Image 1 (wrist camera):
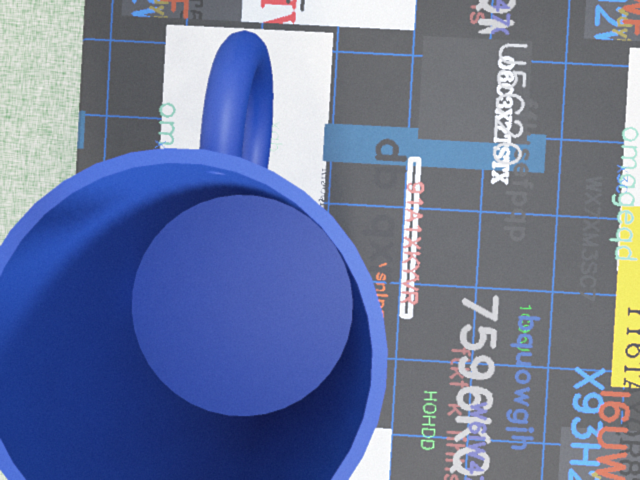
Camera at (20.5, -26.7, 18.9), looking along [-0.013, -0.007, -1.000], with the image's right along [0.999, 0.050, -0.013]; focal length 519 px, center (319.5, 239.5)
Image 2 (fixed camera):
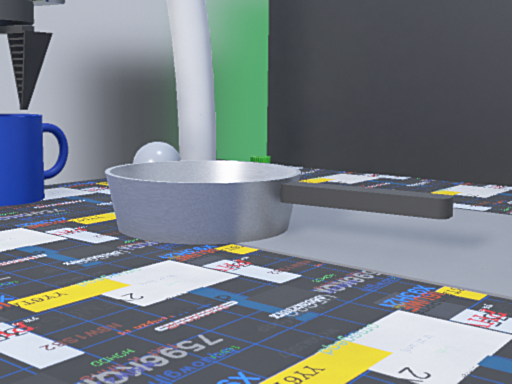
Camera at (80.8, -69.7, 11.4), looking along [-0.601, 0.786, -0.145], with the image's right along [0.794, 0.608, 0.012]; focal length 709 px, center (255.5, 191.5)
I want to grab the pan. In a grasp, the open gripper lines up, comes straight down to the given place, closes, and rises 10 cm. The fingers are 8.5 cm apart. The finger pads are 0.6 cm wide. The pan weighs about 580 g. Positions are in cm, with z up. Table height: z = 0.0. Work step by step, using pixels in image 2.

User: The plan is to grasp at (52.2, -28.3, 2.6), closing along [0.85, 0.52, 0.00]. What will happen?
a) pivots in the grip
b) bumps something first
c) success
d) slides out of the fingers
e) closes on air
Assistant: Open fingertips: (230, 210) and (348, 214)
Their height above the table: 2.6 cm
Way in: a finger hits the pan at (228, 182).
Answer: b
